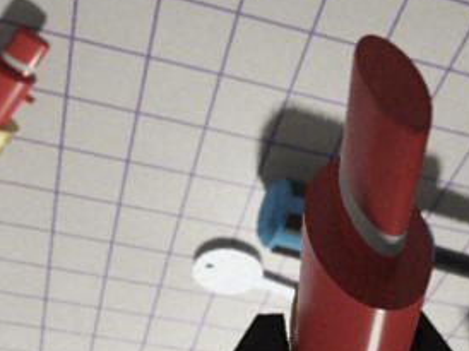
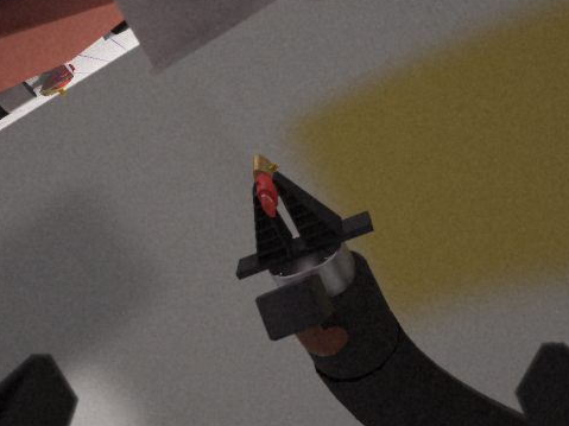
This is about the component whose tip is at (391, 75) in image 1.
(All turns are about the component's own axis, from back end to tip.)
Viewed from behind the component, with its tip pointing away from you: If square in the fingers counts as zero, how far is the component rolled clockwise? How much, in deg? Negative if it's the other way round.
12
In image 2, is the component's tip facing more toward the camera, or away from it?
Toward
